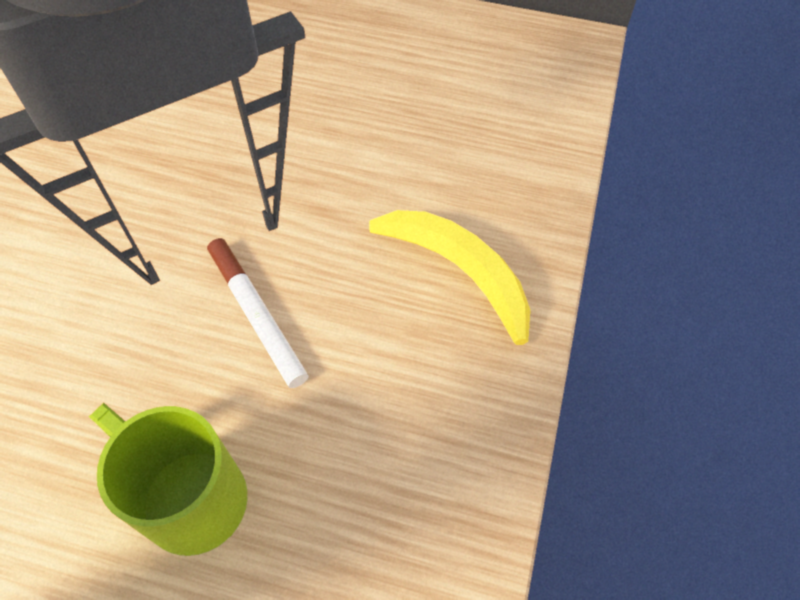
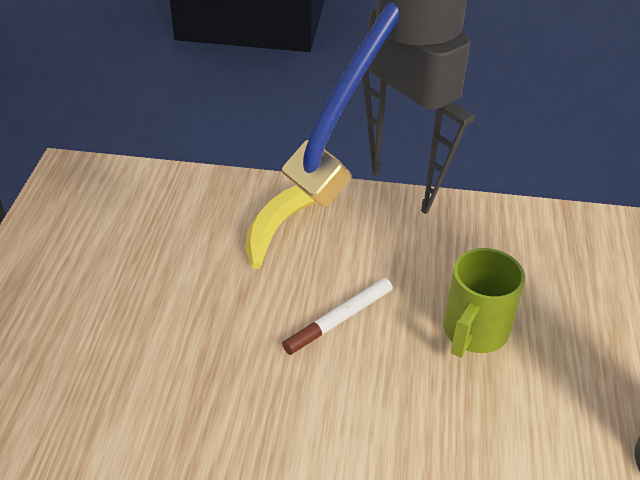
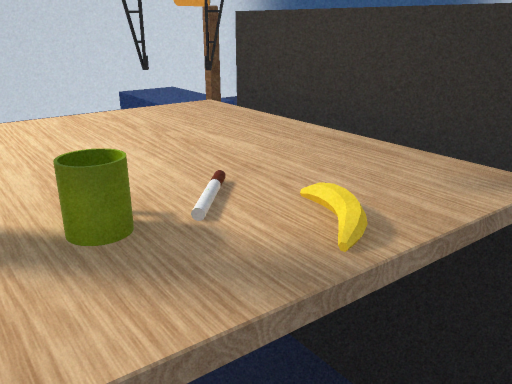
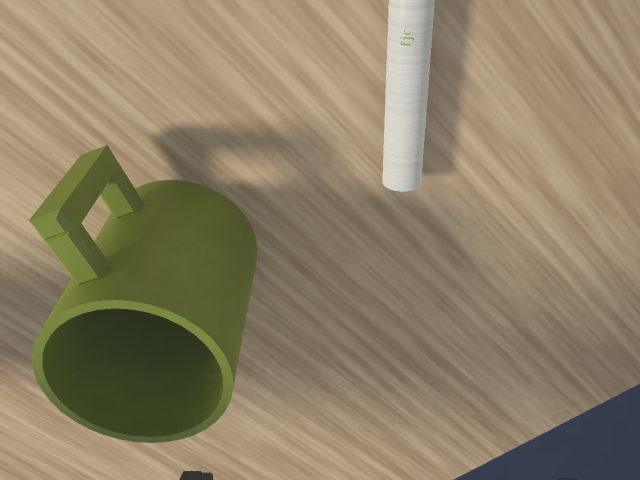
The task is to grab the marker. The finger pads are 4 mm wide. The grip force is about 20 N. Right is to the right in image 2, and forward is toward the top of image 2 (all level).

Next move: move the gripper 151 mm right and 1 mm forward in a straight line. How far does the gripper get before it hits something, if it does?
All the way
